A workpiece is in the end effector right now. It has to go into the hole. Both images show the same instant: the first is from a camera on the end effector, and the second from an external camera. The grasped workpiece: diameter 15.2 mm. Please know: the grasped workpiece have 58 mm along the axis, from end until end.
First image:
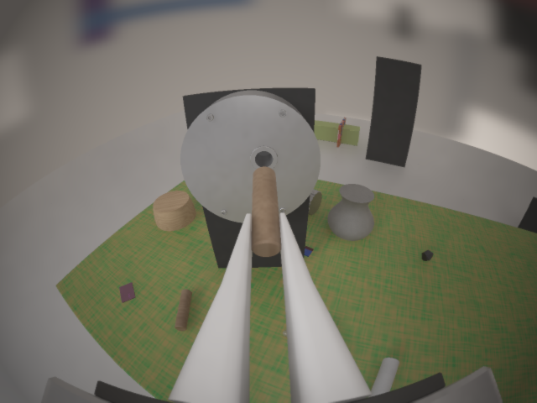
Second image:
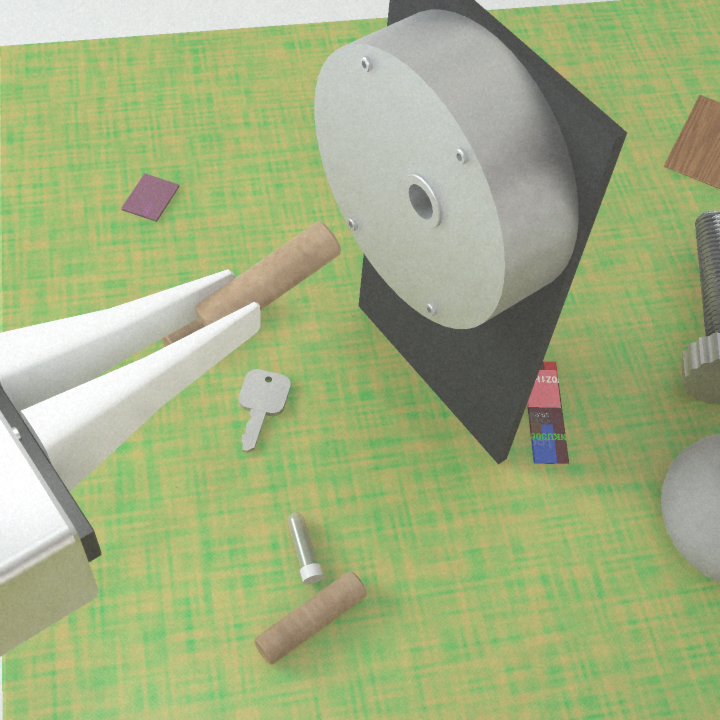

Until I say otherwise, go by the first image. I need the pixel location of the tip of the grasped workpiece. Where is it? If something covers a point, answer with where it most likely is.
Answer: (264, 174)

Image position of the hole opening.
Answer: (264, 159)

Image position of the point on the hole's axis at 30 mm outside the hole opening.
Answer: (264, 175)

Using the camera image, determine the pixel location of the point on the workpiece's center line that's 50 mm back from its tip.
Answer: (266, 237)

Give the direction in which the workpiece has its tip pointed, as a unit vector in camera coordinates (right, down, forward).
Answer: [-0.03, -0.72, 0.69]

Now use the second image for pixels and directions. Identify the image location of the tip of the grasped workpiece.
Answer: (330, 236)

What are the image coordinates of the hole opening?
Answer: (420, 201)

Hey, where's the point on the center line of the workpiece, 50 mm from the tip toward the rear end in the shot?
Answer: (222, 311)

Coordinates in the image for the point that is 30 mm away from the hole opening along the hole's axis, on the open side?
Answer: (360, 233)

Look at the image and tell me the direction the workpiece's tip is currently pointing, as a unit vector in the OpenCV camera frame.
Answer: [0.80, -0.58, 0.18]

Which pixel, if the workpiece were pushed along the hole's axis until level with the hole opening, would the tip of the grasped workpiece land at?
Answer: (423, 188)

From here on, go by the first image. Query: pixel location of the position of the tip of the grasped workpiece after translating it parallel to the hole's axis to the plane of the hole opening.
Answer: (263, 150)

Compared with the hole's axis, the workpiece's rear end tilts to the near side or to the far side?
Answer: far side

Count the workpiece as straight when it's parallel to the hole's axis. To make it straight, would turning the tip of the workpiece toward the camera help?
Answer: No

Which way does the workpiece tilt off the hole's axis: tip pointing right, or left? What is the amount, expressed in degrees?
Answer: 0°

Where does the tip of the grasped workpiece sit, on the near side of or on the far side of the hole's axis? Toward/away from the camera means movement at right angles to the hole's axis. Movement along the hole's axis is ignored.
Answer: near side
